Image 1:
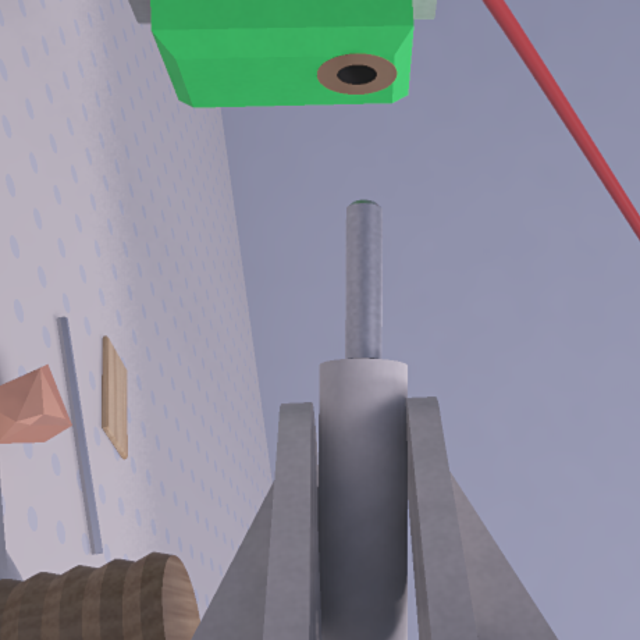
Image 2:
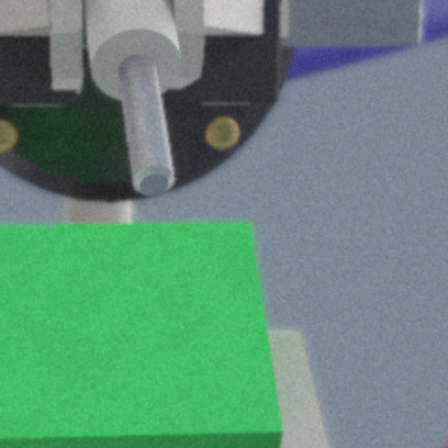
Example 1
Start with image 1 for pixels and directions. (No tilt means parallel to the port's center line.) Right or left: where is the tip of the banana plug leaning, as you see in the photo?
right
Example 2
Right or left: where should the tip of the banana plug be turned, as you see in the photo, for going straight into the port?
left
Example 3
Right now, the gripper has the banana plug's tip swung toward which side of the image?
Right
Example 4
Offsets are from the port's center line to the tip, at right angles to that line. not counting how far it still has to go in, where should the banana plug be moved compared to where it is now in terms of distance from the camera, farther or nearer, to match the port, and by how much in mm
farther, 2.8 mm
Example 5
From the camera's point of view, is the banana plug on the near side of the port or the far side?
The near side.
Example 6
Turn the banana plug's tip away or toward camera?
away
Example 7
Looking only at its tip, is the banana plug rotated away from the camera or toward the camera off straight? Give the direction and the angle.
Toward the camera, 3°
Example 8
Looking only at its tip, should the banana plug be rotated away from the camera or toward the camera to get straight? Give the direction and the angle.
Away from the camera, 3°
